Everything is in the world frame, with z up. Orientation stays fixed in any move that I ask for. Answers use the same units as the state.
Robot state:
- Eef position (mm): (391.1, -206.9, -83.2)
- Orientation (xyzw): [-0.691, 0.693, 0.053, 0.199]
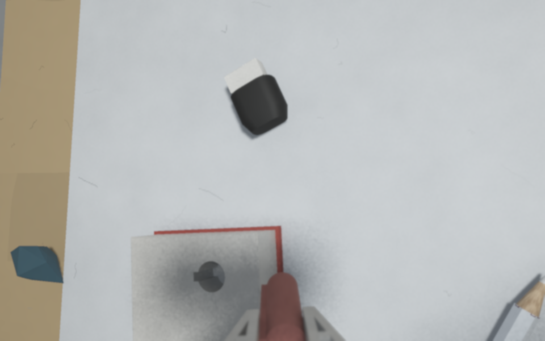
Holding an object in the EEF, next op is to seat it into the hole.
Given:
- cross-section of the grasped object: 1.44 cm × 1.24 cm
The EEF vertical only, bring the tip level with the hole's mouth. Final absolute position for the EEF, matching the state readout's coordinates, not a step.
(391.1, -206.9, -87.8)
